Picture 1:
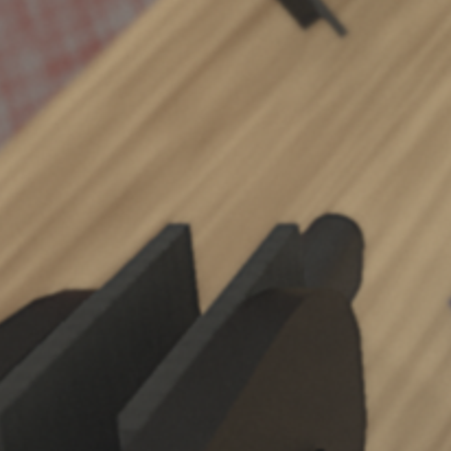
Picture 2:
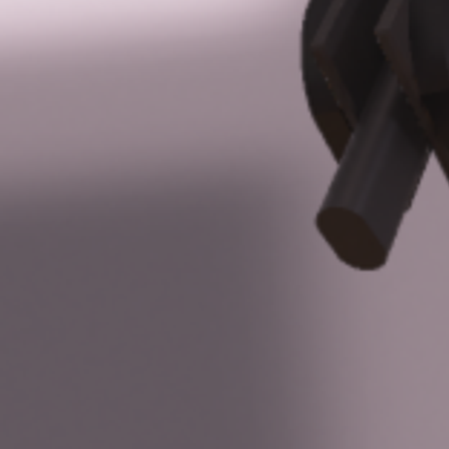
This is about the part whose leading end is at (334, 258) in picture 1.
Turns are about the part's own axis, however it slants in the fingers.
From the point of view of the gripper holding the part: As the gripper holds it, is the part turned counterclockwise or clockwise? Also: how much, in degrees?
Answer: 6° clockwise
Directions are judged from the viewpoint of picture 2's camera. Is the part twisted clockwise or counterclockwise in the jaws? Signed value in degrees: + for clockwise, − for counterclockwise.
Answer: -6
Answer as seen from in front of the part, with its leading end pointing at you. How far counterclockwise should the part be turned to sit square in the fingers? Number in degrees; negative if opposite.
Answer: -6
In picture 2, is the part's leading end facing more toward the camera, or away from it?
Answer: Toward
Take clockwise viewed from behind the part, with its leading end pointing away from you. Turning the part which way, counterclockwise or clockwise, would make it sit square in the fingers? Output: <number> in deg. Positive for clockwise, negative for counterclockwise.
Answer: -6
